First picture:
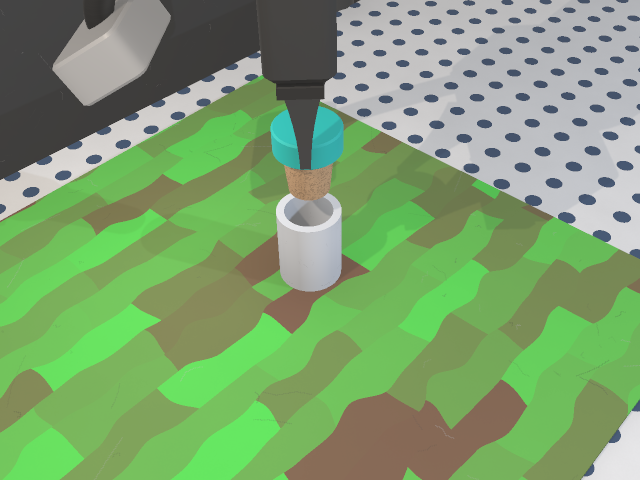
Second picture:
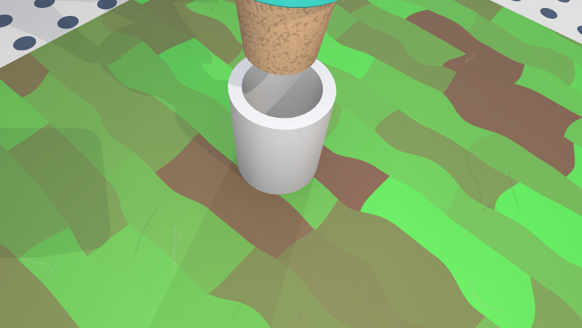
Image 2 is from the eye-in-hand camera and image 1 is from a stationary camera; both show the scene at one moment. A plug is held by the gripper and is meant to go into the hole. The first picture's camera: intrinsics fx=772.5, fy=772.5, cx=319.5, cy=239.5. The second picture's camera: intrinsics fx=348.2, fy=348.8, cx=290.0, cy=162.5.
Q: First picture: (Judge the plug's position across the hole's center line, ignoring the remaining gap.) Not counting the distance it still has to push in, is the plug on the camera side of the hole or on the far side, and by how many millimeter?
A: On the far side, 1.1 mm.
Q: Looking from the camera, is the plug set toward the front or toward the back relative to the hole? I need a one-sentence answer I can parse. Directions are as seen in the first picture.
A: It is set toward the back.
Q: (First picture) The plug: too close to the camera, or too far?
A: Too far
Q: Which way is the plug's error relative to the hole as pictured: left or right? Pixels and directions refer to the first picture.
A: Right
